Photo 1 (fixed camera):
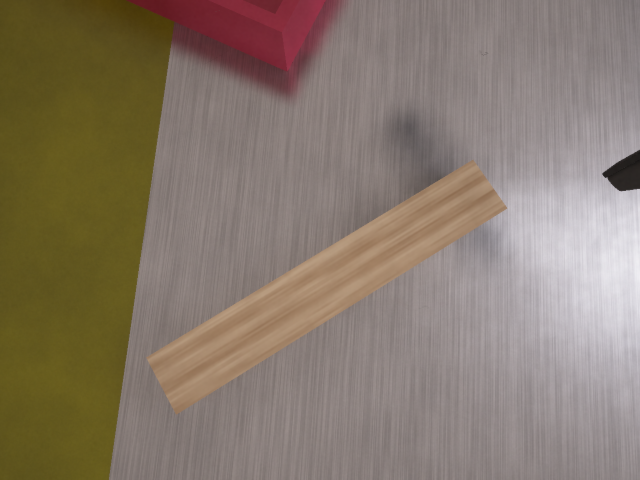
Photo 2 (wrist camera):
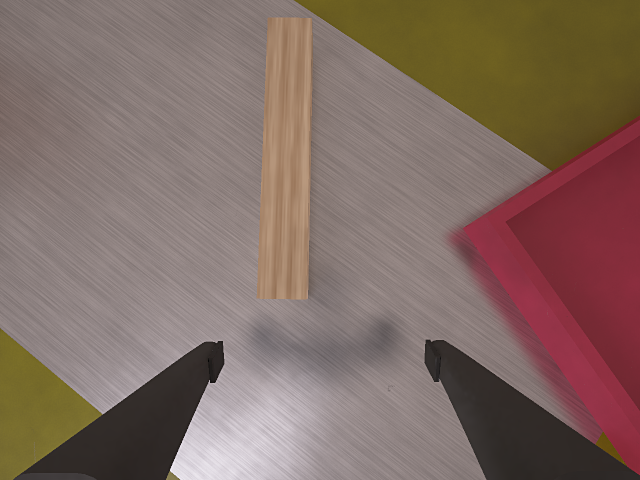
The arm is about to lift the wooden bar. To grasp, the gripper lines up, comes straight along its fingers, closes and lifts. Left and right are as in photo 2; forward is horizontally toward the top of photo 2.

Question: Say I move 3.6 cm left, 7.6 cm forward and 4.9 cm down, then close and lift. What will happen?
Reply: It's held firmly, and lifts cleanly.

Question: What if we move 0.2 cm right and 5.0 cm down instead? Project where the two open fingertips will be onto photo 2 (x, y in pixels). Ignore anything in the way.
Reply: (250, 337) and (403, 336)

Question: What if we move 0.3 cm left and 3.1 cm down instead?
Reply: (233, 342) and (401, 340)
